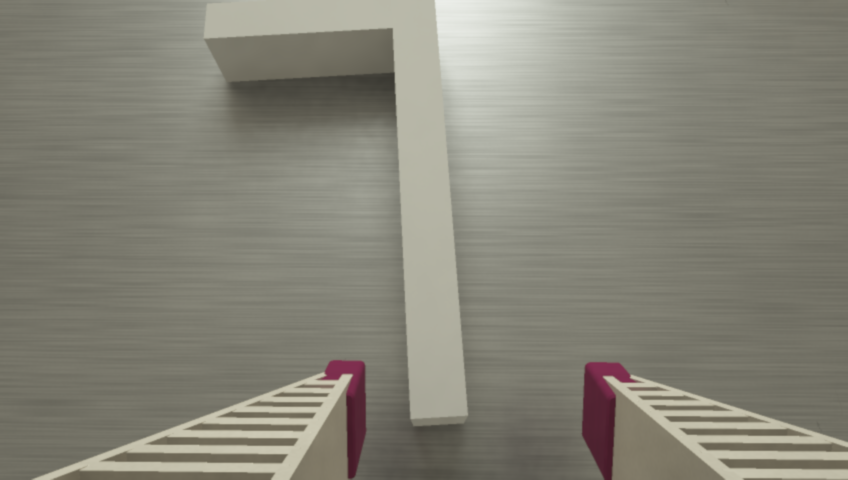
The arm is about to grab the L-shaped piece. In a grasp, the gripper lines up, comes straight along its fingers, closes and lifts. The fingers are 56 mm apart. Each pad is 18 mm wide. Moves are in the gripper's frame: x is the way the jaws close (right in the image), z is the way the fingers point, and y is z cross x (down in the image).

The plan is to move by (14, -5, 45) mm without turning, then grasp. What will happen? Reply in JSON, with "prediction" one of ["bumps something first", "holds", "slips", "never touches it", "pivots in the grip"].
{"prediction": "bumps something first"}
